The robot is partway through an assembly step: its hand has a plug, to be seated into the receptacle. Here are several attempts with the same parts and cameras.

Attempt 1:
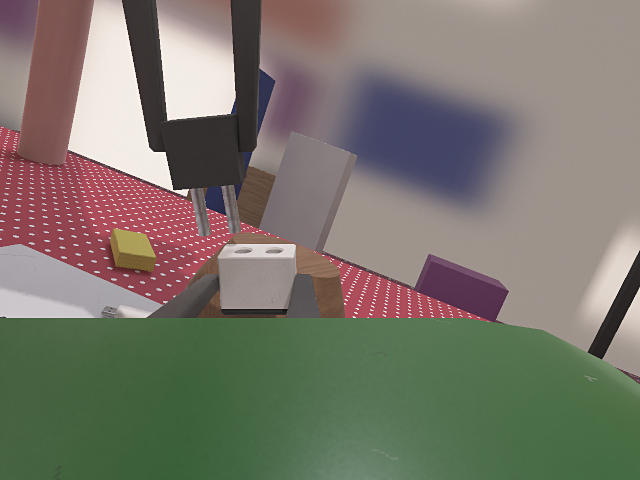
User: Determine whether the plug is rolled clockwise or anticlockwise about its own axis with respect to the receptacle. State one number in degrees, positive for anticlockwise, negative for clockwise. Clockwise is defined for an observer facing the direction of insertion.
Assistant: 0.0
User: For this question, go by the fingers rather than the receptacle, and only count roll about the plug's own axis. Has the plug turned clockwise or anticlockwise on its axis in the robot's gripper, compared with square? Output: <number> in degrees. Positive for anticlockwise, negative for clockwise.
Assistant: 0.1
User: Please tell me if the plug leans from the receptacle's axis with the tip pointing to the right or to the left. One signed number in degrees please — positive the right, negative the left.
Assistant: 5.8
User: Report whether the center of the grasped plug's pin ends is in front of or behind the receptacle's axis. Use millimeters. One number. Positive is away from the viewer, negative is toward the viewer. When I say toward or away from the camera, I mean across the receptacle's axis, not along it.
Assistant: 7.9
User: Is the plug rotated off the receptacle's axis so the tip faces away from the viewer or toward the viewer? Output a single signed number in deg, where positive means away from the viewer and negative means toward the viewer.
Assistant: 1.5
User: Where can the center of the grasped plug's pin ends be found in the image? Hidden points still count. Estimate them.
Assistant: [220, 233]
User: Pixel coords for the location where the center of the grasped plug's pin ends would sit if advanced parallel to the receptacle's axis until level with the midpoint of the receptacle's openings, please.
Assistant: [221, 246]
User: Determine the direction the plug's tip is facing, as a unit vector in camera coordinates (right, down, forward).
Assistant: [0.09, 0.94, 0.33]
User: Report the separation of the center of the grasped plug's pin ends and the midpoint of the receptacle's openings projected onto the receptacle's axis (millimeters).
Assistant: 5.4

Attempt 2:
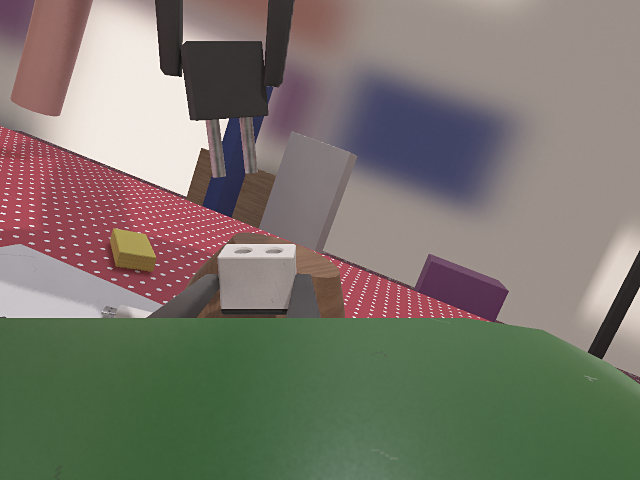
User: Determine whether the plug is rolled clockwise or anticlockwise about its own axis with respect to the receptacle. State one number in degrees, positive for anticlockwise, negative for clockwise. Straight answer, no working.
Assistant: 25.1
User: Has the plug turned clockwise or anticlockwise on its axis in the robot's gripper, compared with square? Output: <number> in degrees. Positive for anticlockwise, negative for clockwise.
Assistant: 25.1
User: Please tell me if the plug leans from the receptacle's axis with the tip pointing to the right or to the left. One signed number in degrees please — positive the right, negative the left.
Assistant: 3.4
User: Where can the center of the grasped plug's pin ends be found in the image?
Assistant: [235, 174]
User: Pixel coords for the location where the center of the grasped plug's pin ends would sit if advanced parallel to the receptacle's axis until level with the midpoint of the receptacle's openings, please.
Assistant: [239, 250]
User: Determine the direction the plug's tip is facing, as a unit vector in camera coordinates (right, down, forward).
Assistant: [0.06, 0.96, 0.29]
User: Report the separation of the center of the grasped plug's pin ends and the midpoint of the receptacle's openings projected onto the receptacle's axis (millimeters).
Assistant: 29.4
